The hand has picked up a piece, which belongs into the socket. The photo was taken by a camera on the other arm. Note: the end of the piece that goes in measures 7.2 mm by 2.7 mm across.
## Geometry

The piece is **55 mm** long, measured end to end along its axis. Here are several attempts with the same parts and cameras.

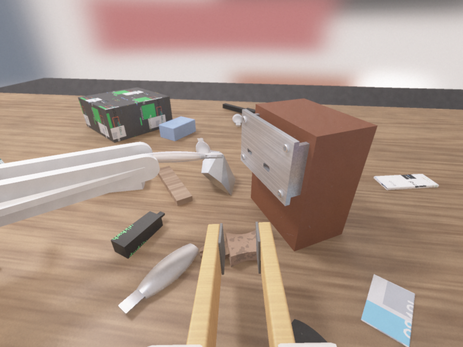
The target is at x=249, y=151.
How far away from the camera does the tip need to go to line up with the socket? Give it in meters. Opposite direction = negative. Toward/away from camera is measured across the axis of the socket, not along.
0.0036
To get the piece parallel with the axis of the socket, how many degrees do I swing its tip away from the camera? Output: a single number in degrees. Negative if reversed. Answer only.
7
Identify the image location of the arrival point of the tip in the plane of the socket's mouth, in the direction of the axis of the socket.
x=251, y=150

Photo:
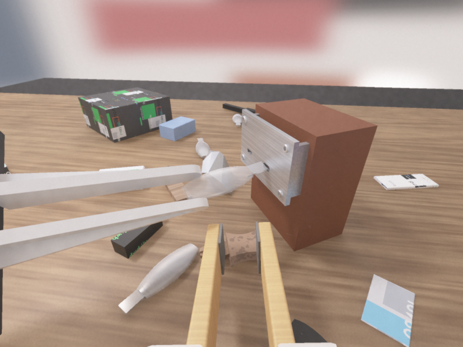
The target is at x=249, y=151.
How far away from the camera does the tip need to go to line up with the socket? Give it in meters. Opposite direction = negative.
0.0196
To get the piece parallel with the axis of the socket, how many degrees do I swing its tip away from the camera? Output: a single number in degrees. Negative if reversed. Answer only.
-9
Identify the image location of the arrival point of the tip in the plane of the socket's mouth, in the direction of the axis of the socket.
x=265, y=166
